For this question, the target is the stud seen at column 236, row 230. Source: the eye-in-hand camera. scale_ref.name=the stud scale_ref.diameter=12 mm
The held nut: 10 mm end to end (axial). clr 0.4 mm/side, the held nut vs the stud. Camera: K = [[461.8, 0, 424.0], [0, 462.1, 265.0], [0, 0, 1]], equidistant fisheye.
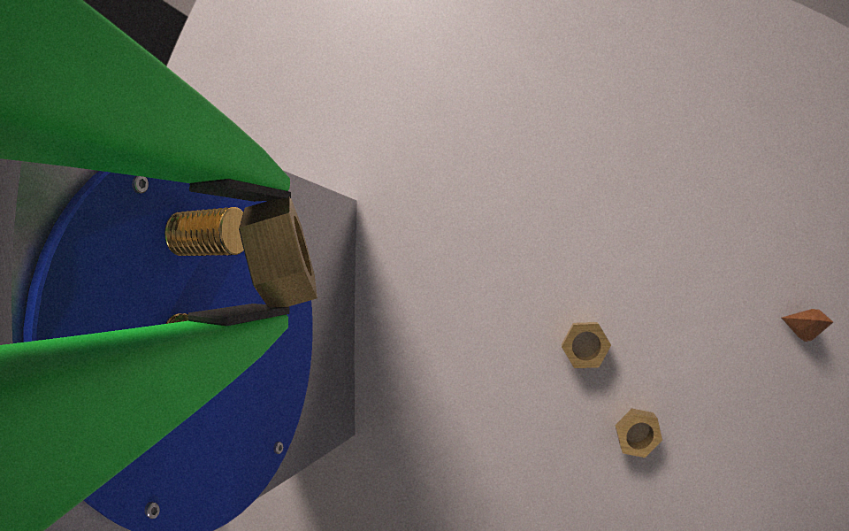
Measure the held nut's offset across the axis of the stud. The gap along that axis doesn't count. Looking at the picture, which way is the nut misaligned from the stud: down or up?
Down
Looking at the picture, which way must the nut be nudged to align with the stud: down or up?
Up
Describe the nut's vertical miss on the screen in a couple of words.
Too far down
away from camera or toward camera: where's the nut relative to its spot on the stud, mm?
toward camera, 11 mm
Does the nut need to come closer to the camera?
No.
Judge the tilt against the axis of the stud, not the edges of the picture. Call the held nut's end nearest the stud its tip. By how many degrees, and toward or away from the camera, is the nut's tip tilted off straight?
26 degrees, toward the camera.
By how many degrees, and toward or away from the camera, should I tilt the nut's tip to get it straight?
26 degrees, away from the camera.
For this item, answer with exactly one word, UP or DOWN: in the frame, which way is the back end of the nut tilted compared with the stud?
UP
